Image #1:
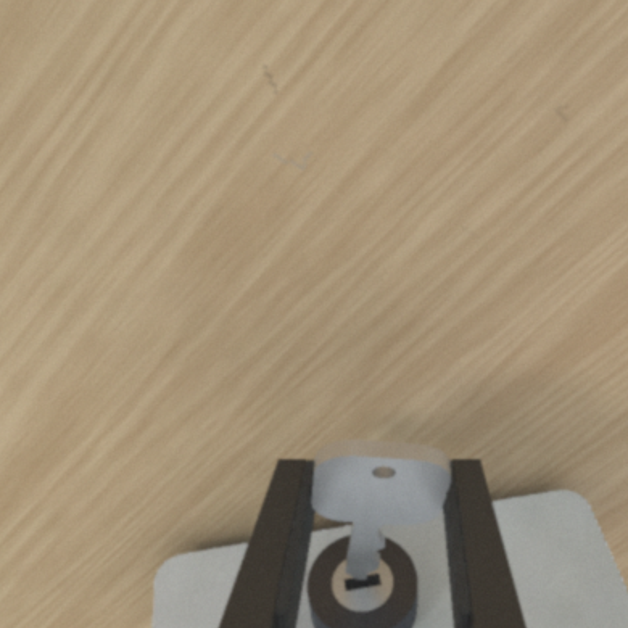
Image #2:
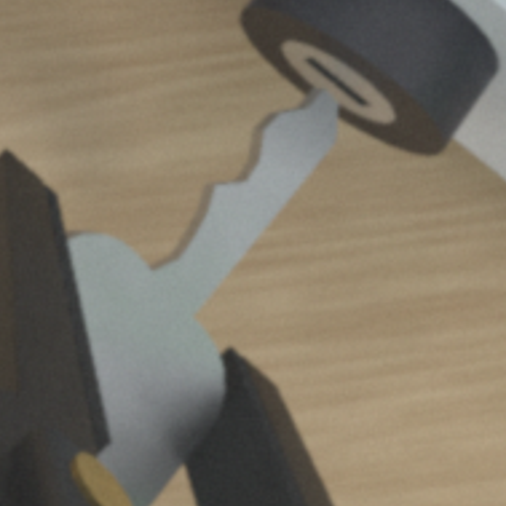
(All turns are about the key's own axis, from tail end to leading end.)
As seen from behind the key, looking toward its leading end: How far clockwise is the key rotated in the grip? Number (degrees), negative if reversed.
0
